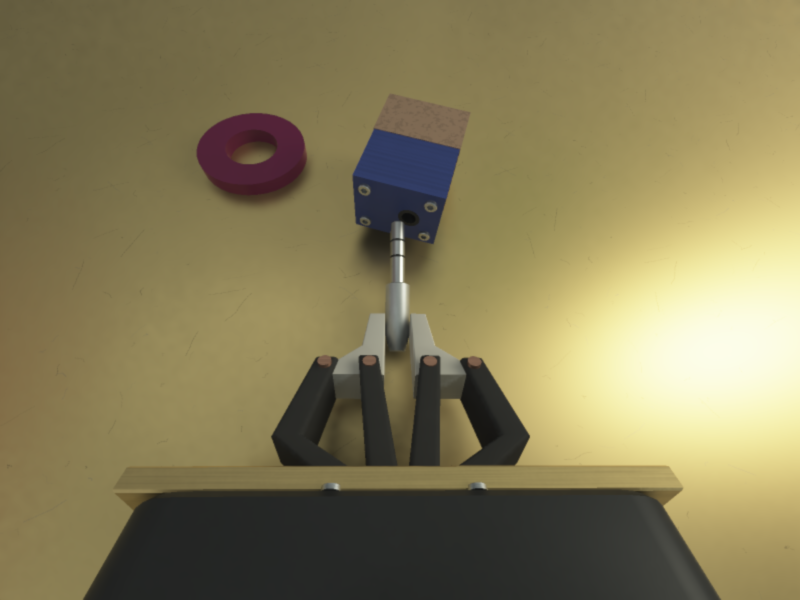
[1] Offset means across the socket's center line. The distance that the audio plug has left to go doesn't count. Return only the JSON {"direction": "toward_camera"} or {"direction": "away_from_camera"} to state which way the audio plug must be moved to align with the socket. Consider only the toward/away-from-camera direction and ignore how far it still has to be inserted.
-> {"direction": "toward_camera"}
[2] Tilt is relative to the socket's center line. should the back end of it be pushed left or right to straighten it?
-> left
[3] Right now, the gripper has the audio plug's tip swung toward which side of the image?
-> Left
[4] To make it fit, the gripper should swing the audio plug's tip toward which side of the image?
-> Right
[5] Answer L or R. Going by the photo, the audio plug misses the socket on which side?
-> L
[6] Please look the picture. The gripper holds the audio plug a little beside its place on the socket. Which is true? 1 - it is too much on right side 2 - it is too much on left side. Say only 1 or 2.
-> 2
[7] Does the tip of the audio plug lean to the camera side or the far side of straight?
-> It leans to the camera side, by 12°.
